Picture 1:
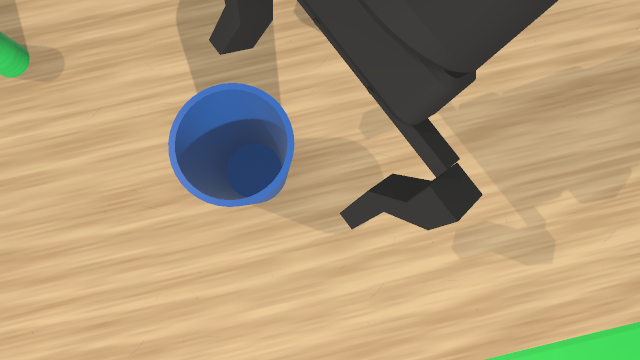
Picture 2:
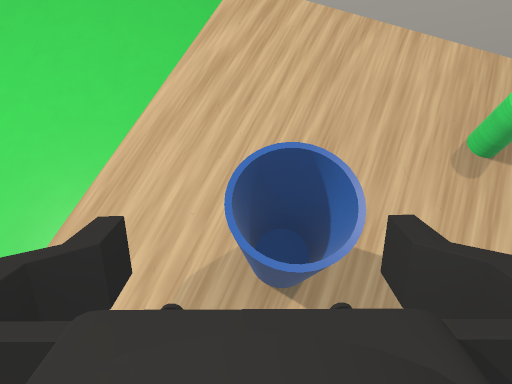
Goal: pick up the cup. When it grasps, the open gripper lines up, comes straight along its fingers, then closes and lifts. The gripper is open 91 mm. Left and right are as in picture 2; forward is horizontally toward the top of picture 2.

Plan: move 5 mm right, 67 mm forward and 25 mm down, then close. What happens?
It slips out as the fingers close.

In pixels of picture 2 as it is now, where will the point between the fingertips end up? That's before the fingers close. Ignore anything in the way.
[265, 131]
